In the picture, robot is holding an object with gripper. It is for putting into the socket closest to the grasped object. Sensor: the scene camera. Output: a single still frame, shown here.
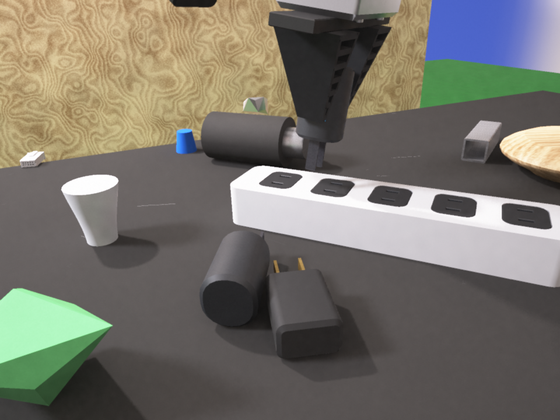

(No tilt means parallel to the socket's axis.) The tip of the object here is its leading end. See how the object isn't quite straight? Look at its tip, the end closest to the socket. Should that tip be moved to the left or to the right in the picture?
Right

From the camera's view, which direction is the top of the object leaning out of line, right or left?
Right

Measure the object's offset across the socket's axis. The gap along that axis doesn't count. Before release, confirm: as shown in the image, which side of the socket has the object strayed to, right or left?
Left

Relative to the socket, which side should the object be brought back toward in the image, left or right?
Right

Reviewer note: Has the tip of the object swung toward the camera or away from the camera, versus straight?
The tip has swung 7° toward the camera.

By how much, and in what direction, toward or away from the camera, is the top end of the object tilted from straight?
7° away from the camera
